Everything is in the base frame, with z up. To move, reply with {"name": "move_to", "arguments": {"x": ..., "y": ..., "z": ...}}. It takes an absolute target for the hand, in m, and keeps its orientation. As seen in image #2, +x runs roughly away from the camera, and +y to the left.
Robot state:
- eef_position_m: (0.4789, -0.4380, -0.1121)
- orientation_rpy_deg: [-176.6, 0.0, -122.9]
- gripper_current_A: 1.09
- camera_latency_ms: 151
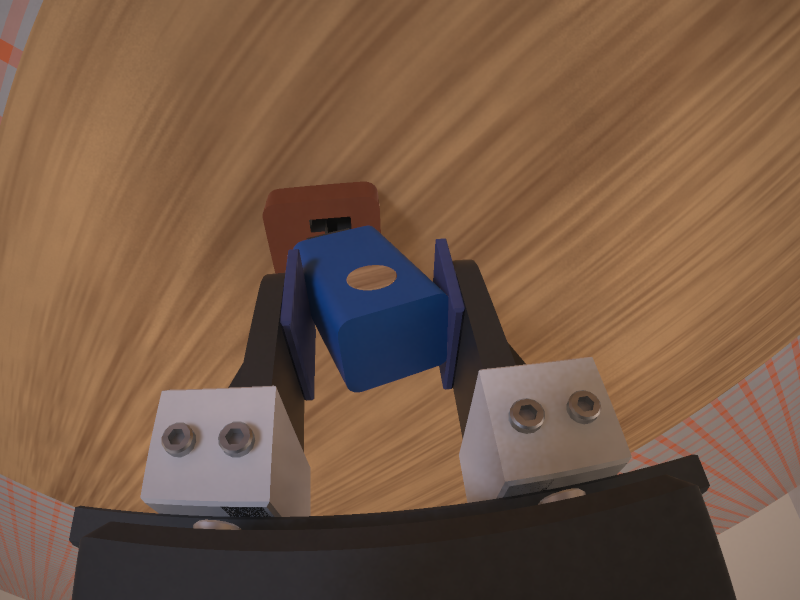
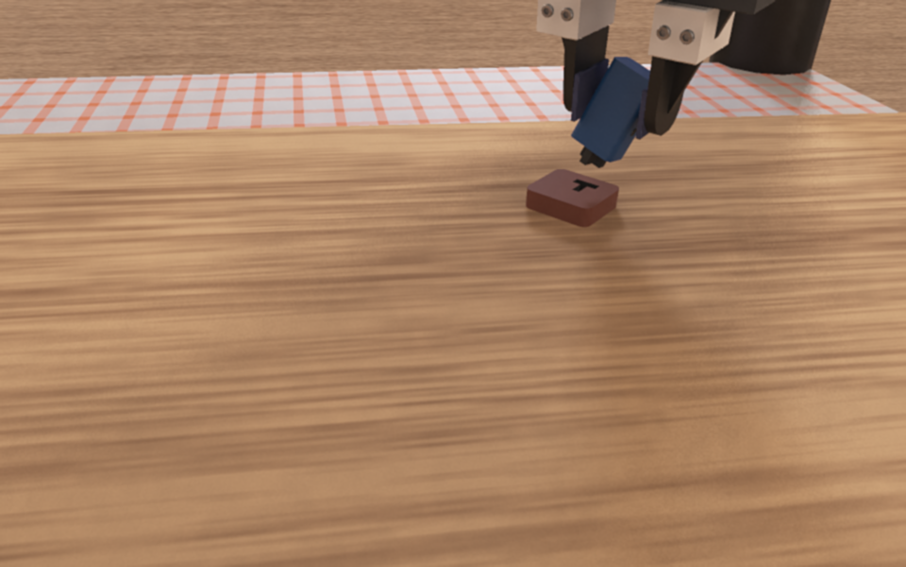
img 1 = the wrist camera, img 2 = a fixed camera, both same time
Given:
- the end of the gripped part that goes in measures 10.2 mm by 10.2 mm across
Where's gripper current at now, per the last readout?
1.09 A
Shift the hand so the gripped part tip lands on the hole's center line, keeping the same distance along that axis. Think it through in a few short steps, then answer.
Now at (0.4789, -0.4380, -0.1121)
Move by (-0.0016, 0.0011, 0.0000)
x: 0.4789 - 0.0016 = 0.4773
y: -0.4380 + 0.0011 = -0.4369
z: -0.1121 + 0.0000 = -0.1121
Answer: {"name": "move_to", "arguments": {"x": 0.4773, "y": -0.4369, "z": -0.1121}}
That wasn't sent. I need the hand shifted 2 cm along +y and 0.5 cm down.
{"name": "move_to", "arguments": {"x": 0.4789, "y": -0.4180, "z": -0.1171}}
